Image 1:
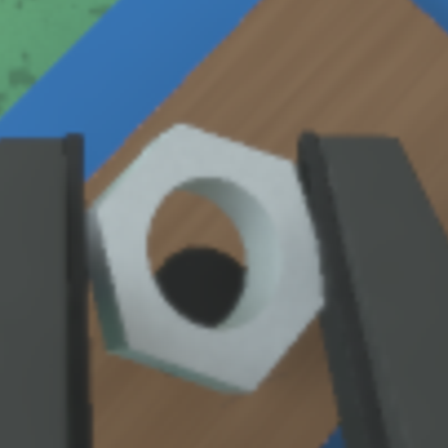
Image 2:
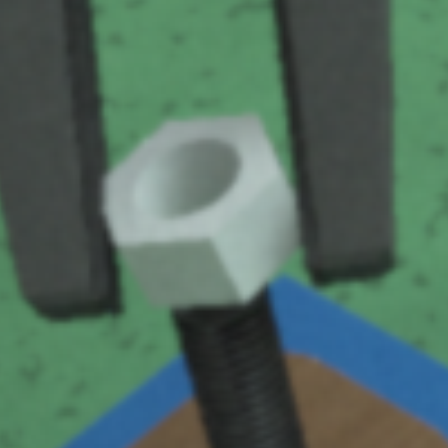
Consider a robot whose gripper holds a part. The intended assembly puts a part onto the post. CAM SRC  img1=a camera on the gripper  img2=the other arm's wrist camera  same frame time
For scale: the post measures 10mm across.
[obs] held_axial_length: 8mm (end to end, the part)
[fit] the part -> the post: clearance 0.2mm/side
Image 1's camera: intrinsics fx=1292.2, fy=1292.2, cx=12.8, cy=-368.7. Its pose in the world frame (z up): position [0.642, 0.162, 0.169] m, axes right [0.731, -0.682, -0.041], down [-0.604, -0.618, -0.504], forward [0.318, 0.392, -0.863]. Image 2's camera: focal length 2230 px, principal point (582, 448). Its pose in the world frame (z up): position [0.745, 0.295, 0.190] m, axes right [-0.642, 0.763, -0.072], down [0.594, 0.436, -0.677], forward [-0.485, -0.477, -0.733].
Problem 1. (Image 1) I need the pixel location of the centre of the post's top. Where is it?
(205, 309)
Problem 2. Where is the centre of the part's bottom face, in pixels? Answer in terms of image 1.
(184, 261)
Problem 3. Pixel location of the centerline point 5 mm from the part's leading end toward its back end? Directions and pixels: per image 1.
(201, 255)
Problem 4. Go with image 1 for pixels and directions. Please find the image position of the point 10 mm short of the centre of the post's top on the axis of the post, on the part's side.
(216, 302)
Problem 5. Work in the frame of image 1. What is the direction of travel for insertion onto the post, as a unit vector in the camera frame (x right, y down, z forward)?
[0.04, 0.50, 0.86]
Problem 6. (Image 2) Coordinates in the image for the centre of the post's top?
(216, 287)
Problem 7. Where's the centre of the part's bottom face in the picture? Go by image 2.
(222, 244)
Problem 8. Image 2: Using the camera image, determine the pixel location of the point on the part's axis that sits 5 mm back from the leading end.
(202, 206)
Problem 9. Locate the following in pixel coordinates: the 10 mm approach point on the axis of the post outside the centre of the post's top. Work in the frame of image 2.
(195, 208)
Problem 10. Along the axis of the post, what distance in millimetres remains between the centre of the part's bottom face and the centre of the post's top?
7.9 mm
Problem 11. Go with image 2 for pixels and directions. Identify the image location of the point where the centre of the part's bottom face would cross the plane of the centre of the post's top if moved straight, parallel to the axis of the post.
(238, 305)
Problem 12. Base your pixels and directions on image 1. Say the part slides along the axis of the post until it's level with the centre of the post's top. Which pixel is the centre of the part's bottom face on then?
(177, 268)
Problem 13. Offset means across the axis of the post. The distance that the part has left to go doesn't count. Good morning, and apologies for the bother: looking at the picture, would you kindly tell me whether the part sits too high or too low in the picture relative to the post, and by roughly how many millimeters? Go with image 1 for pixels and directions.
Too high, by 3.1 mm
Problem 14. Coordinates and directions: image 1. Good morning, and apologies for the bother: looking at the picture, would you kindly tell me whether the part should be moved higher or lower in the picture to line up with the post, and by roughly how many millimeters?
Lower, by 3.1 mm
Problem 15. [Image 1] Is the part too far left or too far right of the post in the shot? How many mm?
Left, 2.1 mm
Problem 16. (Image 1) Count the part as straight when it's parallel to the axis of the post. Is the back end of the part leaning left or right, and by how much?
Right, 10.6°
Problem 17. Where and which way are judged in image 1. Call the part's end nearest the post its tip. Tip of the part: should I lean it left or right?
Right.
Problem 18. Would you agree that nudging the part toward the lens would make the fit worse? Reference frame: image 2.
Yes
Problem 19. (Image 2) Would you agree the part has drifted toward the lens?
Yes
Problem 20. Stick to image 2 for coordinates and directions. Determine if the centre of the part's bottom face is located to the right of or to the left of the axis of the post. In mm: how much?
Right, 1.6 mm
